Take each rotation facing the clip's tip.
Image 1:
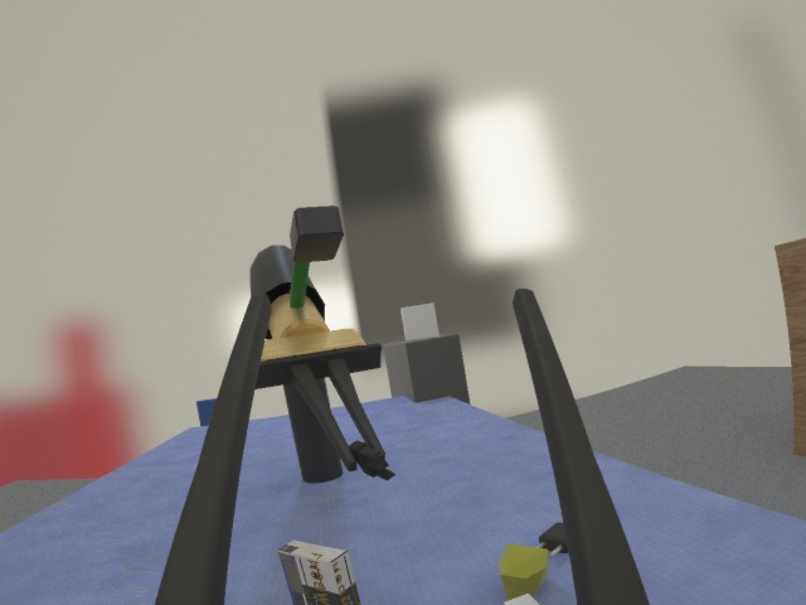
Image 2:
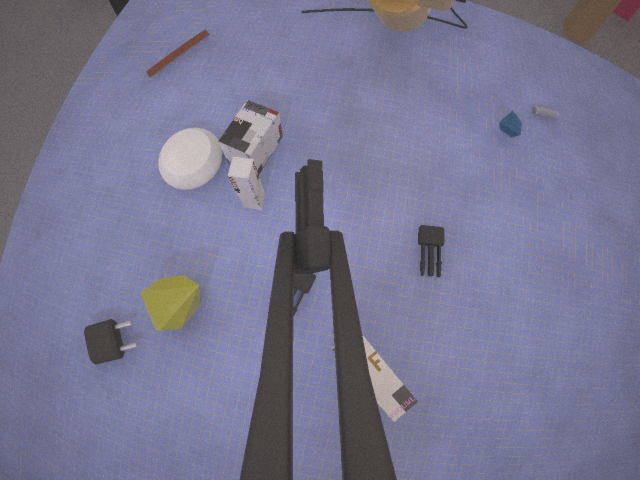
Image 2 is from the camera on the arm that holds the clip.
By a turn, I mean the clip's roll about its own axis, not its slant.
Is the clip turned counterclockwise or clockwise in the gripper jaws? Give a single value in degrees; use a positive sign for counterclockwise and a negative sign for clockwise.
+22
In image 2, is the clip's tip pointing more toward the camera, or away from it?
away
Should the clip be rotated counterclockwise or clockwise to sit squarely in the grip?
clockwise
